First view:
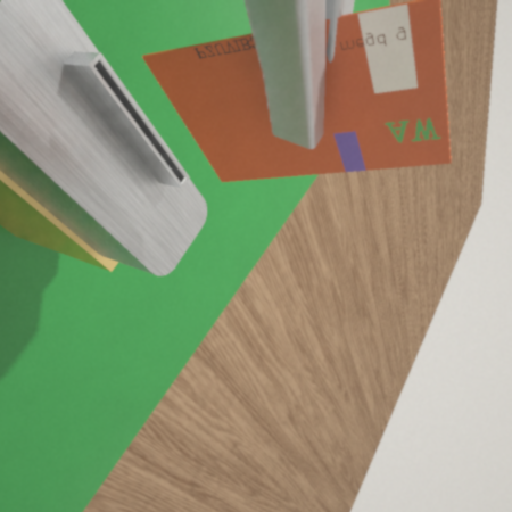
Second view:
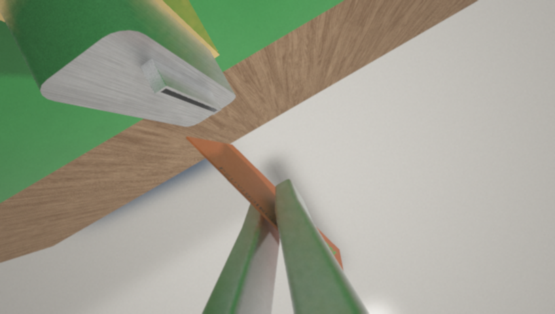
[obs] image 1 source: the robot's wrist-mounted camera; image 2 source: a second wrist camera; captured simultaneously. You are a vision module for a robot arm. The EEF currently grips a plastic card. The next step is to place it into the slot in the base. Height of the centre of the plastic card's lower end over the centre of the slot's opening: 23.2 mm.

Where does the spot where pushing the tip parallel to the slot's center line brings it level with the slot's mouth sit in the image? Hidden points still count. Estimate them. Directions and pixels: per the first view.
x=140, y=120
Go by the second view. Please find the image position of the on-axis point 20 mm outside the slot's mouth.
x=213, y=136
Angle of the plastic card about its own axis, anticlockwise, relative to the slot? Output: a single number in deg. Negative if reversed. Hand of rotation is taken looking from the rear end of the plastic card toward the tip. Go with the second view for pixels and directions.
-1
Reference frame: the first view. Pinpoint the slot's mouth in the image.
x=146, y=129
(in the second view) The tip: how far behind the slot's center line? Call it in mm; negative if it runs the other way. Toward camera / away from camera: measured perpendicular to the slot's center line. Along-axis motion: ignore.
-3.9
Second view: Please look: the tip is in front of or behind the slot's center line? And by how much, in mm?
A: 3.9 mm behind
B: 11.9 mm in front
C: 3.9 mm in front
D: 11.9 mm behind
C
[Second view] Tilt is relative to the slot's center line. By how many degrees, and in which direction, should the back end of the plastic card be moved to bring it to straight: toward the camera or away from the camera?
6°, away from the camera
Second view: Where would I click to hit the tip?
x=213, y=141
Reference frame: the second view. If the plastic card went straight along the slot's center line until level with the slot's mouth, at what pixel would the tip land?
x=191, y=101
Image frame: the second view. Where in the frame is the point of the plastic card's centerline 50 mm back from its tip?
x=285, y=213
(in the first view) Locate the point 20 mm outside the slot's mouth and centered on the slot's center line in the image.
x=185, y=135
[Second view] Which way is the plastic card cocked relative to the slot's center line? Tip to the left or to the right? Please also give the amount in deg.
left, 15°
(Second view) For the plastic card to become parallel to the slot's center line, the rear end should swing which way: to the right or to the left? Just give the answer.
left
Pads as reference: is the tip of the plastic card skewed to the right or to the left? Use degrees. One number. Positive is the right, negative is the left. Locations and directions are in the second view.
-17
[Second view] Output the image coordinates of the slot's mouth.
x=195, y=103
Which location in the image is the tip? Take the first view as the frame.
x=187, y=127
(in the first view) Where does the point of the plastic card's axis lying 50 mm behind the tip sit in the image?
x=325, y=109
